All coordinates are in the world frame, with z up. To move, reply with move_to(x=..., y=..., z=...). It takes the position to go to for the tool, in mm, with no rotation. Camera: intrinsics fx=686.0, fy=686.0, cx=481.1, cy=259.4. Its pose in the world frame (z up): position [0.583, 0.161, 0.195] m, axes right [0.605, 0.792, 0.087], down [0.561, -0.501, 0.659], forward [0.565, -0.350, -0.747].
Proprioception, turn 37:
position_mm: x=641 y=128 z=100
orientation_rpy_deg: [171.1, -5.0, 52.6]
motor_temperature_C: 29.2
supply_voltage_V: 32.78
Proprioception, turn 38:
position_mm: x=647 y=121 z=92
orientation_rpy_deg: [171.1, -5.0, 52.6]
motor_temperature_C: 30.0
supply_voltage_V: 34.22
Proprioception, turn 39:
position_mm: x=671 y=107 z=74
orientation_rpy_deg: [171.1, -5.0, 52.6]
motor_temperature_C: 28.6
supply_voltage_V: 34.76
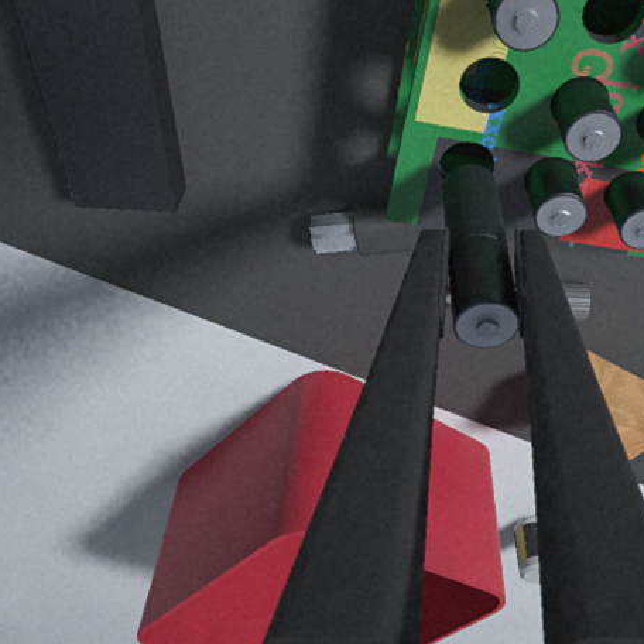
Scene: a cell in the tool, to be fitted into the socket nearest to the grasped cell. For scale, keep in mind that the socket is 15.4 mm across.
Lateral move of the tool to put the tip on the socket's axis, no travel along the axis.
move_to(x=671, y=107, z=74)
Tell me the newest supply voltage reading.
34.76 V
